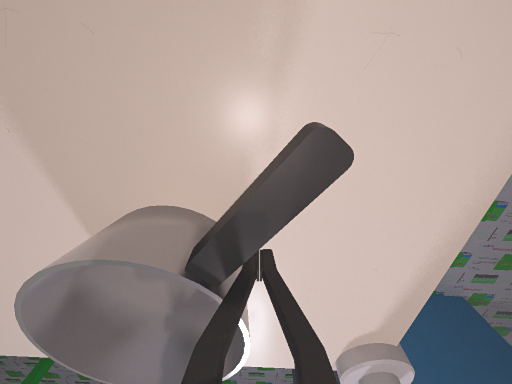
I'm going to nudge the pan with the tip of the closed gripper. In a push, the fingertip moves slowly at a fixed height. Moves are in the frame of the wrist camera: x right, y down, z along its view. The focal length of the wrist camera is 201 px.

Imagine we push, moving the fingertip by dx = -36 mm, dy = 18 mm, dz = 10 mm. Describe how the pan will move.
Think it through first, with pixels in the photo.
The push goes from (259, 254) to (211, 274).
In the photo, it goes mostly left.
The center of mass is at (168, 283). Projected to the push's height, it's at (164, 293).
The push's line passes through the center of mass.
Pushing left, through the center of mass, slides it with almost no turn.
Answer: It slides along with almost no turn.
